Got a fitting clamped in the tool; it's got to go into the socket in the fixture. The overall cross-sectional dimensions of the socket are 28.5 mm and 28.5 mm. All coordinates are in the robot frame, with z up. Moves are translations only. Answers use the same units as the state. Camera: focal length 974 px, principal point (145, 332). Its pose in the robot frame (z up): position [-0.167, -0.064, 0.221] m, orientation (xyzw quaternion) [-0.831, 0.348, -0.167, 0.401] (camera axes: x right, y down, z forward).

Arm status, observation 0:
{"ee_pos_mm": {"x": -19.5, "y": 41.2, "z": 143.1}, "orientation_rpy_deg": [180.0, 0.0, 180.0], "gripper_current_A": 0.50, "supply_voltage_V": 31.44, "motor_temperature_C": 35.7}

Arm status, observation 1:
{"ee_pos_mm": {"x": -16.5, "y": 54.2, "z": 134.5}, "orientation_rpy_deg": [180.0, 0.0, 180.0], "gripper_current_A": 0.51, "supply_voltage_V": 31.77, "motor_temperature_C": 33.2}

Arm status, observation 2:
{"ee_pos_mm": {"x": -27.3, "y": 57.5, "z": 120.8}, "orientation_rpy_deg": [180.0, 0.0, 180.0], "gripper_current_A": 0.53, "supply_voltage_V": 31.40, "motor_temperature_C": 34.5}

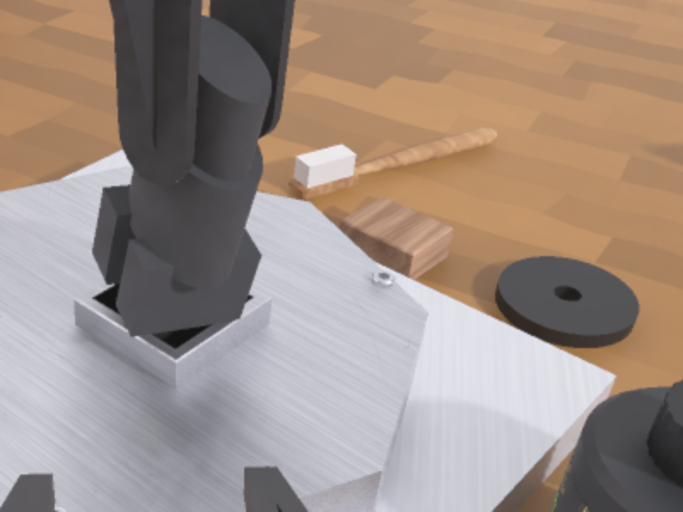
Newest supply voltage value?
31.40 V
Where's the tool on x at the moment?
-27.3
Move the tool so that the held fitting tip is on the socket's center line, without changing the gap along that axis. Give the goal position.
{"x": -24.1, "y": 57.4, "z": 120.8}
